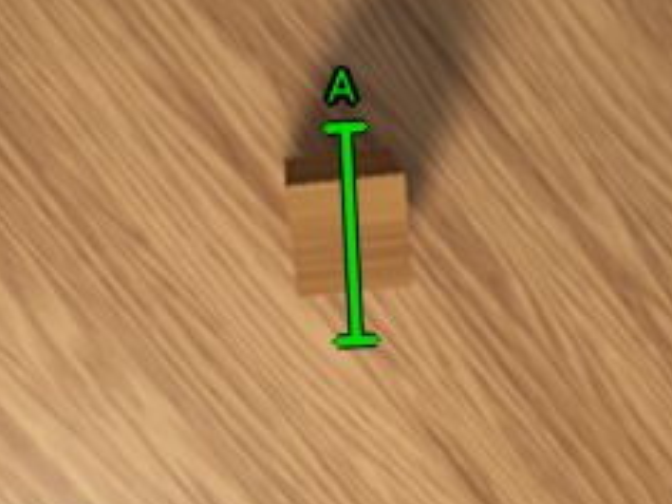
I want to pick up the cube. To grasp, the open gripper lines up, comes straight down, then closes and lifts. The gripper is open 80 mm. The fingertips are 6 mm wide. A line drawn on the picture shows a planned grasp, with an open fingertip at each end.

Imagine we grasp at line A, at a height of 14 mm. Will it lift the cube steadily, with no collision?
Yes.
